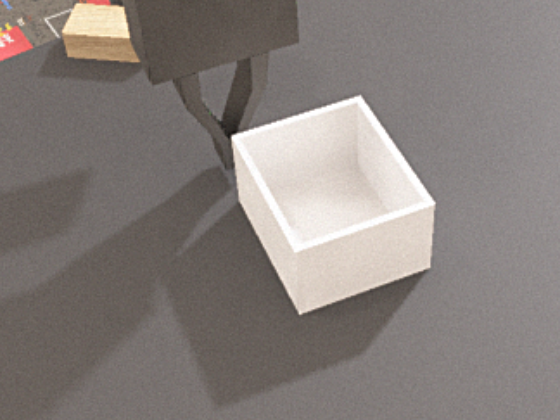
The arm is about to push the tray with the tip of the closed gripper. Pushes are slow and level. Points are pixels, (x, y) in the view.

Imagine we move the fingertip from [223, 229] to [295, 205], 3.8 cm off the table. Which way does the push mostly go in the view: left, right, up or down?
right

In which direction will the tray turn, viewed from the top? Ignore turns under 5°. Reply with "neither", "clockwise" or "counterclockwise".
neither
